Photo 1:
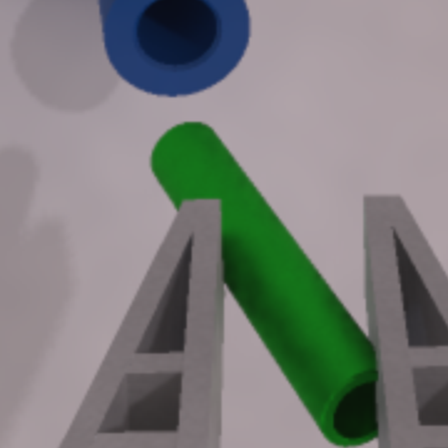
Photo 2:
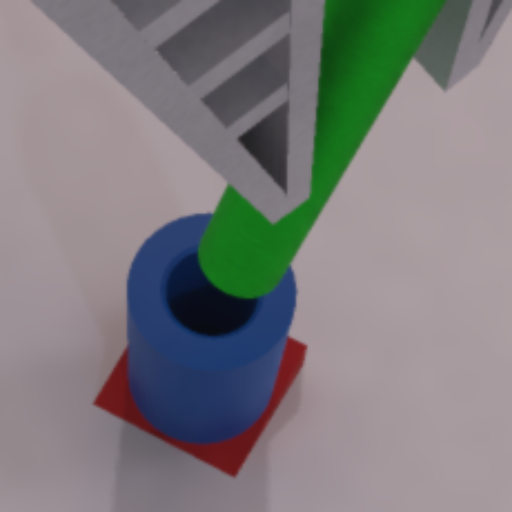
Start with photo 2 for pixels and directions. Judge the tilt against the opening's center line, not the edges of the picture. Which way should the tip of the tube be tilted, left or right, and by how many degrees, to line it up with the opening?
Right, 11 degrees
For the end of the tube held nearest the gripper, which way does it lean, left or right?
right
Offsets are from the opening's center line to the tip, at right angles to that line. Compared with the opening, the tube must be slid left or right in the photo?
Left
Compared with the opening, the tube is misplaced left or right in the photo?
Right
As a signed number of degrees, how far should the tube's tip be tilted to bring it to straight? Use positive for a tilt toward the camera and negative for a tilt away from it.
-10°
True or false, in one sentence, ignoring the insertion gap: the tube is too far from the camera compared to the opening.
False, it is not too far from the camera.
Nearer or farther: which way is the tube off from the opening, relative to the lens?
Nearer
